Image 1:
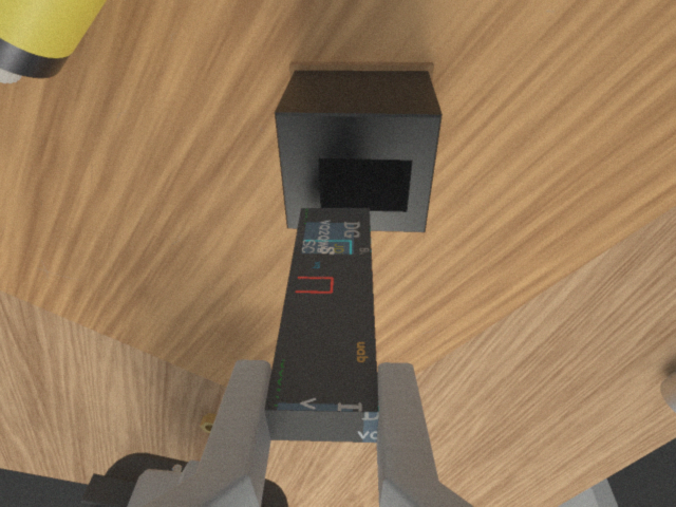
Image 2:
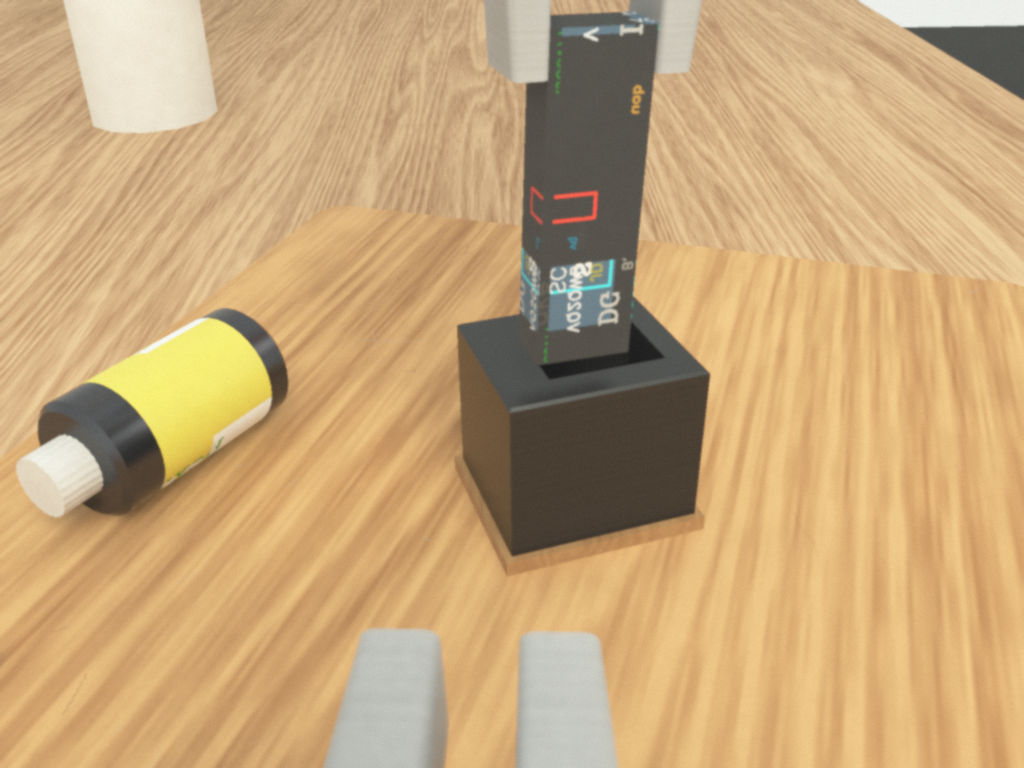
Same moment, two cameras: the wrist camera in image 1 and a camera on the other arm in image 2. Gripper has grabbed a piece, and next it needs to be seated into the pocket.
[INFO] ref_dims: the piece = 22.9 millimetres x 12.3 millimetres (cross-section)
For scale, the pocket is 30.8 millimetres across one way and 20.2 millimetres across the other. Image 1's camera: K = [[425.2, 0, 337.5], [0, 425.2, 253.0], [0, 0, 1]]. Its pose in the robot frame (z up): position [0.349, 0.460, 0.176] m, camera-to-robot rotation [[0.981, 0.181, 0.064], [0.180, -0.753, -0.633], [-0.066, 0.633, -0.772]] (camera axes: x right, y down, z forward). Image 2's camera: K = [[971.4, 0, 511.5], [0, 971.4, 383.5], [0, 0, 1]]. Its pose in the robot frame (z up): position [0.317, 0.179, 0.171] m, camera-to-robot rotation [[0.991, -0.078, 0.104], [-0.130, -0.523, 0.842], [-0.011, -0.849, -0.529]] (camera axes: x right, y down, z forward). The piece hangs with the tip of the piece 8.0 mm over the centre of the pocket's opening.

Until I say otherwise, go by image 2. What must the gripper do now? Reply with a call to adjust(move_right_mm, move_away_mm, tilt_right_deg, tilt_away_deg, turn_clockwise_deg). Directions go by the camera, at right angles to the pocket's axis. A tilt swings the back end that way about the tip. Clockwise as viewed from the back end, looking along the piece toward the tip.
adjust(4.8, 12.9, -2, -1, 0)
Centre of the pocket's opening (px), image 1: (364, 186)
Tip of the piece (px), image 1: (335, 223)
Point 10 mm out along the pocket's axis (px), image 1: (363, 202)
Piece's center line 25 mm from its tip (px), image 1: (332, 271)
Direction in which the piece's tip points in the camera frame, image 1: [0.03, -0.63, 0.77]
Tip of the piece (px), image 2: (572, 346)
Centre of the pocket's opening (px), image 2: (592, 349)
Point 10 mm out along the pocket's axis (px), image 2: (593, 314)
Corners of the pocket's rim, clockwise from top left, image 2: (521, 340), (631, 321), (665, 357), (549, 379)
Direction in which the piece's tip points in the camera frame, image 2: [-0.02, 0.86, 0.52]
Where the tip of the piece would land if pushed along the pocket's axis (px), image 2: (572, 375)
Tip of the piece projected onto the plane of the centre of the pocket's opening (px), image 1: (337, 210)
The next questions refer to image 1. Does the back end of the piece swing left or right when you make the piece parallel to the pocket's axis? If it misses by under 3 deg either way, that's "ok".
ok
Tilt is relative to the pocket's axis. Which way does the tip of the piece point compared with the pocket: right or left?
Left
